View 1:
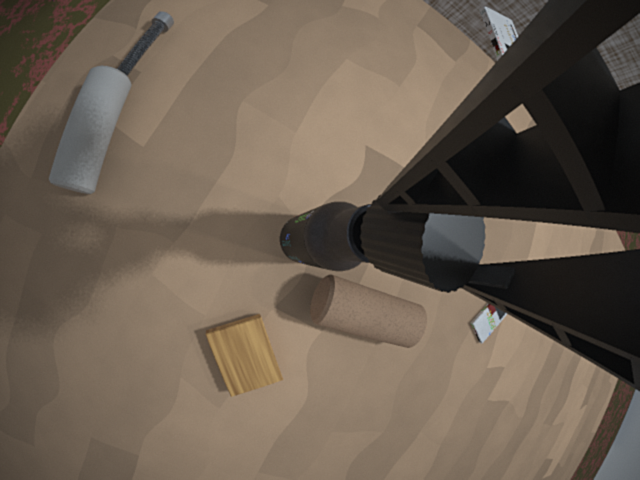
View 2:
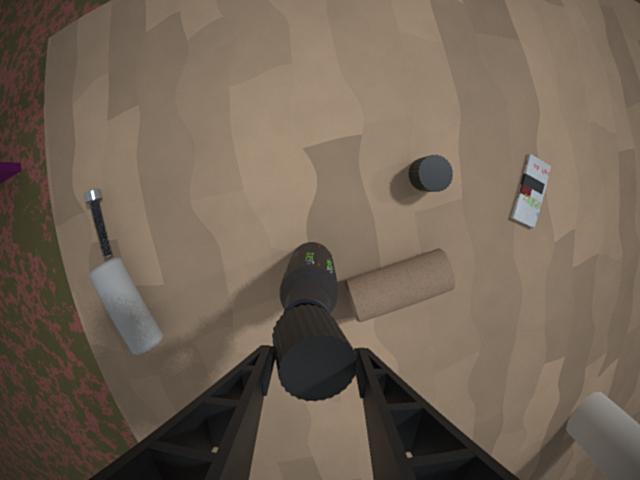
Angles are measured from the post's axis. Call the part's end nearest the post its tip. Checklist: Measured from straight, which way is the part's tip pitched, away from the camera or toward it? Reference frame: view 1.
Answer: The tip is pitched 9° toward the camera.
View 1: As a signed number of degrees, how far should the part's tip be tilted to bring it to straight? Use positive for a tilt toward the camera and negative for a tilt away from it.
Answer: -9°
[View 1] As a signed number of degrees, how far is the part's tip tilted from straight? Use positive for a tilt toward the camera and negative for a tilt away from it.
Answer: +9°
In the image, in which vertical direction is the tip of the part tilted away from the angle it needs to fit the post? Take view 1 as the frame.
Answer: Up
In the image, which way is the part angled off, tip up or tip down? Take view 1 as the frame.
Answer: Tip up
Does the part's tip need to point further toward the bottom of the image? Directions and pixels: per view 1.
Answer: Yes
